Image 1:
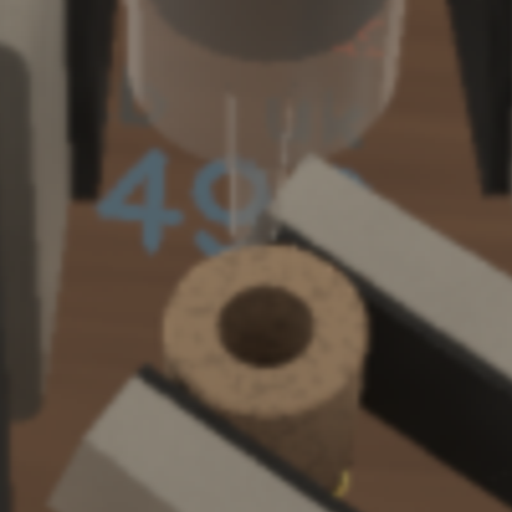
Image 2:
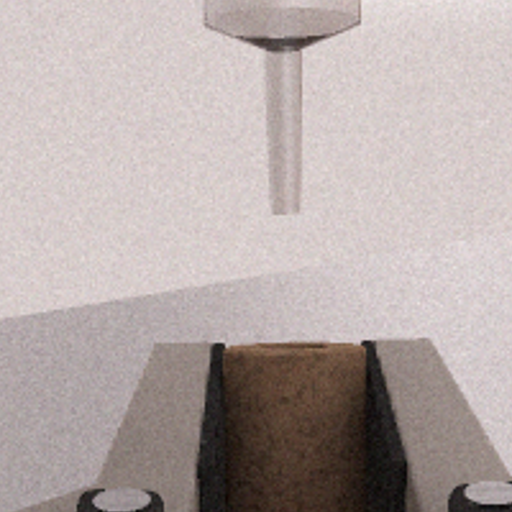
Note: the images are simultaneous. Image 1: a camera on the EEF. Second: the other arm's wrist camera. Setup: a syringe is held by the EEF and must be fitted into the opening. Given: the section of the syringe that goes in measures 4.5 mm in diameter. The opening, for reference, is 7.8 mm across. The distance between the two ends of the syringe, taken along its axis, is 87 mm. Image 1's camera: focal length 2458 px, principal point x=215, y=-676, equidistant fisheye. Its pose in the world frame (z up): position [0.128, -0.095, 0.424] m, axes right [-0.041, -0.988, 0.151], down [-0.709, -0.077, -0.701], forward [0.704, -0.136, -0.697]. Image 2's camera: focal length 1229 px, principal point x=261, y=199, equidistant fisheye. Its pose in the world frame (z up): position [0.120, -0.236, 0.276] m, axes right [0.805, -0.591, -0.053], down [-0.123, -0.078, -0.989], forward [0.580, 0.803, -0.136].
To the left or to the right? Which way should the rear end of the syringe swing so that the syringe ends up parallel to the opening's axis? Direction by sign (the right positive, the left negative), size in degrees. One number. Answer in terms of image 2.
0

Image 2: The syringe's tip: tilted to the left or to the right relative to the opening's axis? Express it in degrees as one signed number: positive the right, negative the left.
0

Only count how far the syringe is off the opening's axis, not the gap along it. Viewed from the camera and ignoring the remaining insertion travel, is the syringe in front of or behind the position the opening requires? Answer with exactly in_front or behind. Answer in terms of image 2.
behind

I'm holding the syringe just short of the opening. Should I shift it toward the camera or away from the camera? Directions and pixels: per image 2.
I should shift it toward the camera.

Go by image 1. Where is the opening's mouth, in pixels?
x=265, y=326

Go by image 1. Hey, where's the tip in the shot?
x=253, y=228

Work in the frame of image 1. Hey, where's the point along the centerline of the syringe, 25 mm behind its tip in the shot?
x=263, y=32

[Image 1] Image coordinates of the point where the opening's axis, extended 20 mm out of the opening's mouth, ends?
x=274, y=193

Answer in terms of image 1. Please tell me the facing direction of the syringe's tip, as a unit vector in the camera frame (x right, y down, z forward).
[-0.02, 0.80, 0.60]

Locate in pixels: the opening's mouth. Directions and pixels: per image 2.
x=294, y=346

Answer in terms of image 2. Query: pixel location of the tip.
x=285, y=213

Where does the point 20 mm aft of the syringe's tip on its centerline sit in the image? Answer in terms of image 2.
x=282, y=39

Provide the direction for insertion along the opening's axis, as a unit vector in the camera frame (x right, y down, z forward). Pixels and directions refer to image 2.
[0.01, 1.00, -0.05]

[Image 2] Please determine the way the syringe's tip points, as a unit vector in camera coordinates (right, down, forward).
[0.01, 1.00, -0.05]

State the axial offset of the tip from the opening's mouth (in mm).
15.0 mm

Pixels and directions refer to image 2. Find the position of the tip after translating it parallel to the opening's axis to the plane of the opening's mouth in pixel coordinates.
x=287, y=346

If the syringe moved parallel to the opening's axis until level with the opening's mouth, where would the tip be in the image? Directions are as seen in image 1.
x=248, y=326
